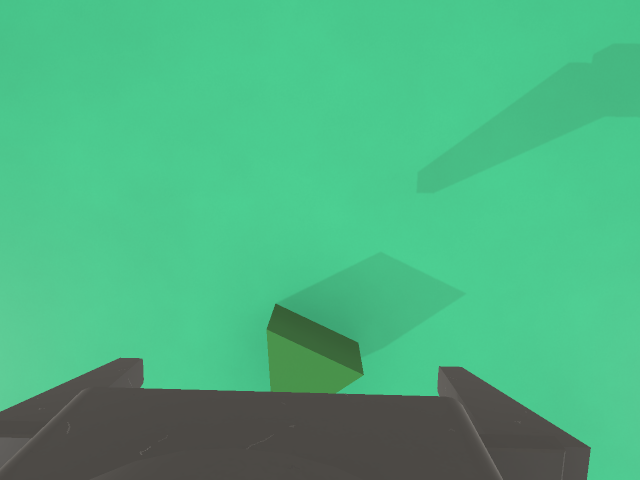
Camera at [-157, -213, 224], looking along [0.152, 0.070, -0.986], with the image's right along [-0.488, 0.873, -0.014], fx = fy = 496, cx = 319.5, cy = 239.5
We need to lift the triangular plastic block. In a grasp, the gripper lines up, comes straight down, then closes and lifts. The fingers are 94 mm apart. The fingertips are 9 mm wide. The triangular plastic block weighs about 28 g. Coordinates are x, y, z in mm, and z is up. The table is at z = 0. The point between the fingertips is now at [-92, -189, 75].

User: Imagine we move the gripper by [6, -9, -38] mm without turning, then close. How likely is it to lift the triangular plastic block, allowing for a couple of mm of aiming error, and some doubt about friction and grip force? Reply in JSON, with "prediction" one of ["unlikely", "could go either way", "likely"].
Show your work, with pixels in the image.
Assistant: Open fingertips: [151, 330] and [389, 337]
Their height above the table: 38 mm
Way in: clear.
Between the pads: nothing. They close 3 mm short of it.
Answer: {"prediction": "unlikely"}
